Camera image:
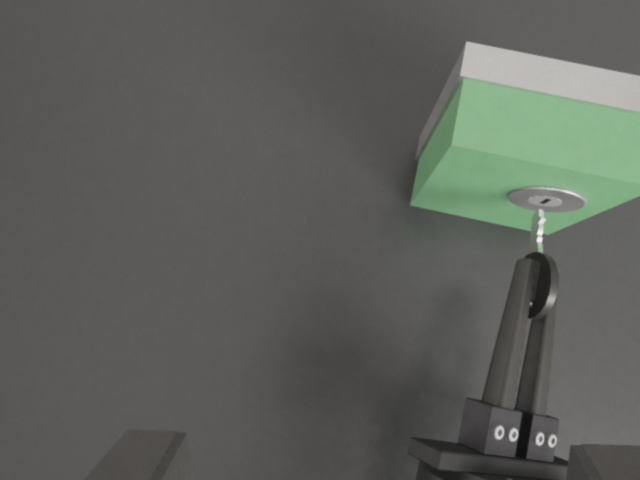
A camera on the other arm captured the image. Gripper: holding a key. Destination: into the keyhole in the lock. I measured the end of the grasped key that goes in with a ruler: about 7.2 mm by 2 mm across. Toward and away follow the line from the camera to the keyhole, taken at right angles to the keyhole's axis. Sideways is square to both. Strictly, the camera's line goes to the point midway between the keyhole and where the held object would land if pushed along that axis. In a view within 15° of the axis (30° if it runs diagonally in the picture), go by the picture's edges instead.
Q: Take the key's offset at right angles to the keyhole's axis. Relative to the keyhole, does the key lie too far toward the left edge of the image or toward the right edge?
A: It lies too far toward the left edge.
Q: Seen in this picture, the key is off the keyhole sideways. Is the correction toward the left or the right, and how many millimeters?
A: Toward the right, 1.6 mm
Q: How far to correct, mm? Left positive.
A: -1.6 mm
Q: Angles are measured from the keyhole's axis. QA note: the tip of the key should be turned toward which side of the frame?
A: Right
